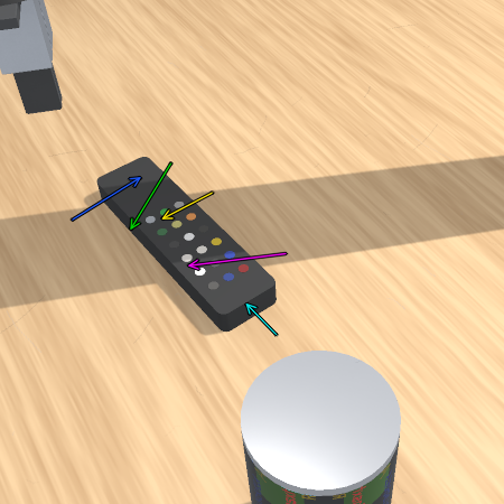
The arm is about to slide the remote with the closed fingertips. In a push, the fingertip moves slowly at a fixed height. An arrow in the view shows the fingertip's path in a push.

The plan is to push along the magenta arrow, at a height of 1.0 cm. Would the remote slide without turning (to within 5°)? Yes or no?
No
